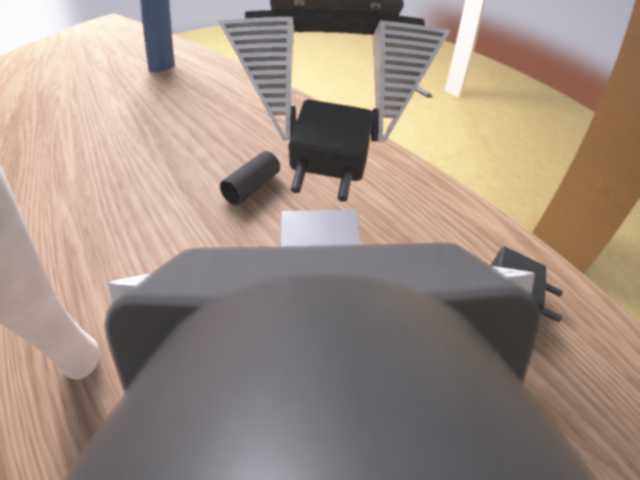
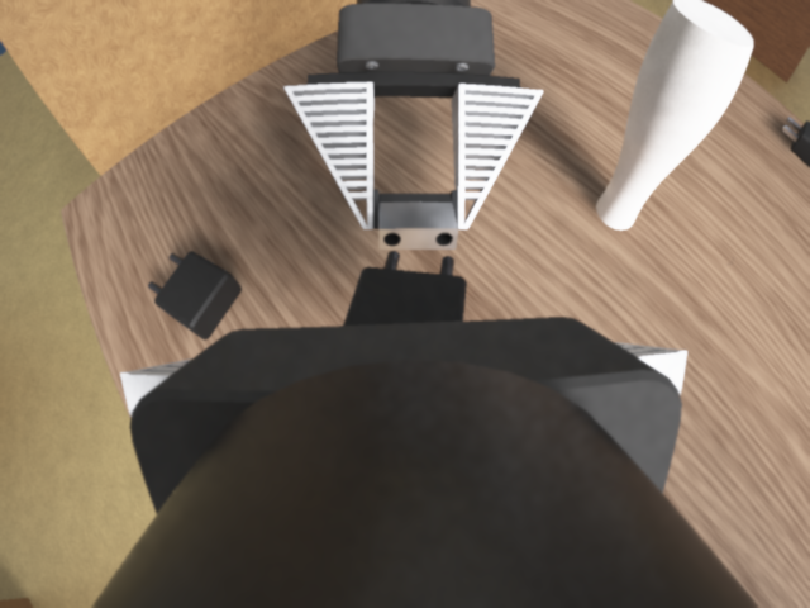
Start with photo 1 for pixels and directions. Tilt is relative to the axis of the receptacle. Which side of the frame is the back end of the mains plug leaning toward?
Right

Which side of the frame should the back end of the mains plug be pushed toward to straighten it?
Left
